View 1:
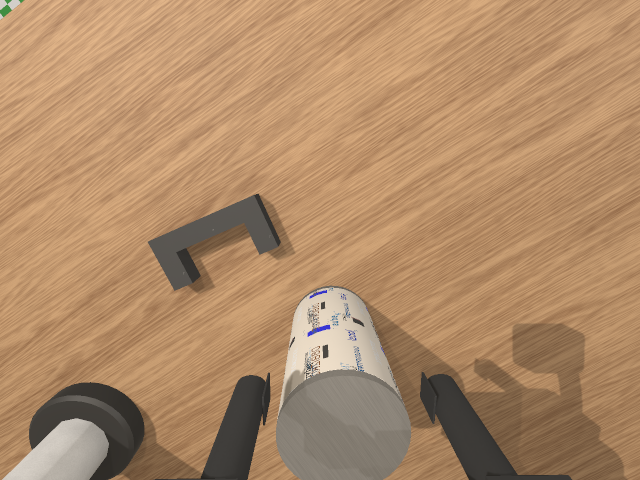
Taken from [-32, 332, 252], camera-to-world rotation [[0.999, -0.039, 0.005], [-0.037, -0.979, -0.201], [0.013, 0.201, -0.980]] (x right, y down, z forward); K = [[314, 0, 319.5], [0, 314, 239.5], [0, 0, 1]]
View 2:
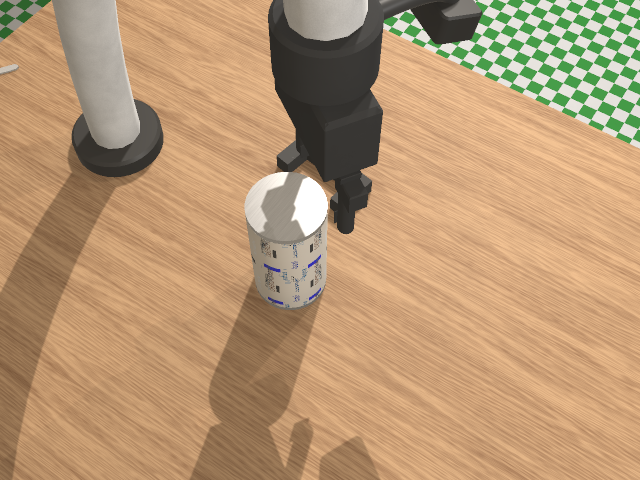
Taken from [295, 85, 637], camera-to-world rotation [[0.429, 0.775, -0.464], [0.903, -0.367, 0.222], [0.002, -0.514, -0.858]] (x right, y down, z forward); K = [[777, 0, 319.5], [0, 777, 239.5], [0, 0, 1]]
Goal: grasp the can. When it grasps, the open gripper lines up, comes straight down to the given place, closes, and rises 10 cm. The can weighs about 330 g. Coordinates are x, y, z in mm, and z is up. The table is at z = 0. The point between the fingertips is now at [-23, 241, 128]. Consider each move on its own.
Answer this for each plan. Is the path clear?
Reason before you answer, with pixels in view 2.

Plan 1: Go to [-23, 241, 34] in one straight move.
Path of the gripper's tip: [324, 187] to [323, 247]
Height above the table: 128 mm to 34 mm
After 75 mm, the body of the gripper hits the can at [326, 196].
Answer: No

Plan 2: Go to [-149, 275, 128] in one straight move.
Path of the gripper's tip: [324, 187] to [297, 66]
Height above the table: 128 mm to 128 mm
Nothing is in the way.
Answer: Yes

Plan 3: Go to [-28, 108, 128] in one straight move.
Path of the gripper's tip: [324, 187] to [163, 243]
Height above the table: 128 mm to 128 mm
Nothing is in the way.
Answer: Yes

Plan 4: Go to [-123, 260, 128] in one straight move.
Path of the gripper's tip: [324, 187] to [294, 92]
Height above the table: 128 mm to 128 mm
Nothing is in the way.
Answer: Yes
